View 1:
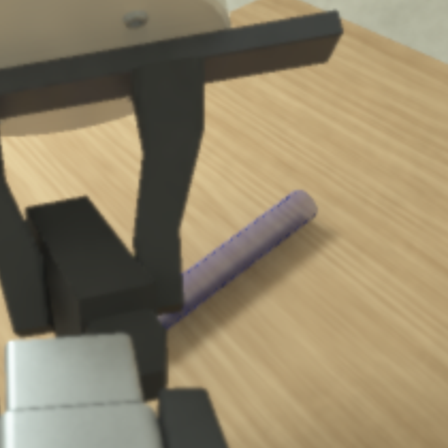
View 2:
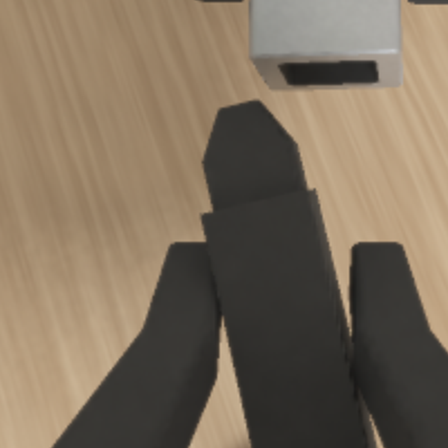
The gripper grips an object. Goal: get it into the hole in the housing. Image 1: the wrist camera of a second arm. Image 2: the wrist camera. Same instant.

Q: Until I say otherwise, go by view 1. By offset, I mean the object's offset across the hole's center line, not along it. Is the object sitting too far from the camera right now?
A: Yes
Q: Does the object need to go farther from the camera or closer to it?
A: Closer to the camera, by 7.1 mm.
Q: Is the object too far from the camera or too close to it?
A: Too far from the camera, by 7.1 mm.
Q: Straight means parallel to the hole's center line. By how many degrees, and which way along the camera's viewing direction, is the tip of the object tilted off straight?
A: 6° toward the camera
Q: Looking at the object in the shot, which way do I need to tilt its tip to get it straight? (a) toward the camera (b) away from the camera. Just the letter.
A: b
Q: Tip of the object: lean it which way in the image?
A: Left
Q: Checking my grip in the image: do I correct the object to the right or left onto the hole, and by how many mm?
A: Left, 13.4 mm
